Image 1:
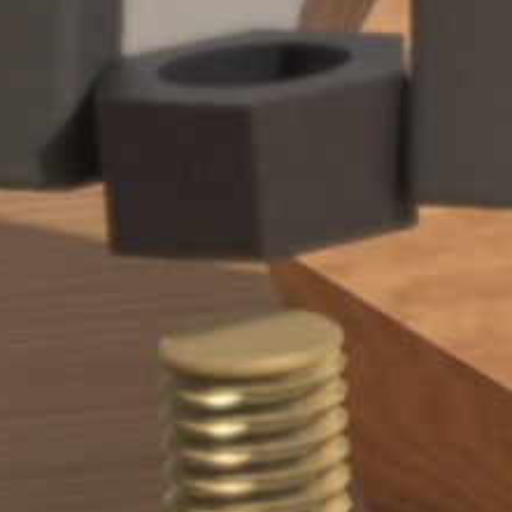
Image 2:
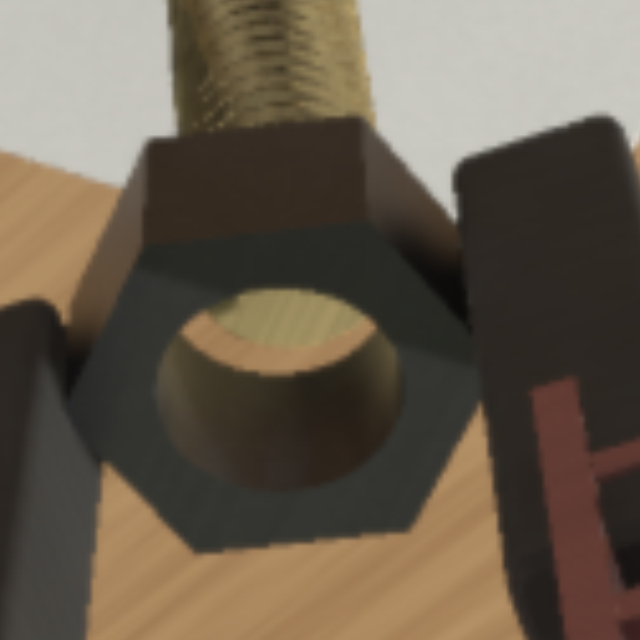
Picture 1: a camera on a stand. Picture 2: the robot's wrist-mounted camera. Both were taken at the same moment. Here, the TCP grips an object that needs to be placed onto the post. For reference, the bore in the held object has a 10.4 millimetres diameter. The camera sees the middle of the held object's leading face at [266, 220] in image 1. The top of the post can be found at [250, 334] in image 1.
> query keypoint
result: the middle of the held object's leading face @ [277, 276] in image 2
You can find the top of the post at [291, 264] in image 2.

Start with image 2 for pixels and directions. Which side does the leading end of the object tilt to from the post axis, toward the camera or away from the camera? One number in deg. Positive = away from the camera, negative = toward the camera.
0

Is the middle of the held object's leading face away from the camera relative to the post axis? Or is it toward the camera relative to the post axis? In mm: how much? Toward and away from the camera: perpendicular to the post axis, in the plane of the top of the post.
3 mm toward

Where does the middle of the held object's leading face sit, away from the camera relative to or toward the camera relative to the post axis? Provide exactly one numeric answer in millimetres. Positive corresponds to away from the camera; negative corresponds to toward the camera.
-3

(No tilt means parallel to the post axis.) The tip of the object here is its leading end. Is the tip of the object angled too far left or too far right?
Too far right
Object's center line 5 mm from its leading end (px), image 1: [258, 128]
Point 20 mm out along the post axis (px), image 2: [323, 538]
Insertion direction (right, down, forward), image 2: [-0.06, -0.47, 0.88]
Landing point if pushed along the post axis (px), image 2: [270, 211]
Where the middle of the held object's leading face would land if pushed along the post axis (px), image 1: [270, 316]

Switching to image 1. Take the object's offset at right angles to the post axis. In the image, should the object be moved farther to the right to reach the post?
No

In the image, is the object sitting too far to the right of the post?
Yes
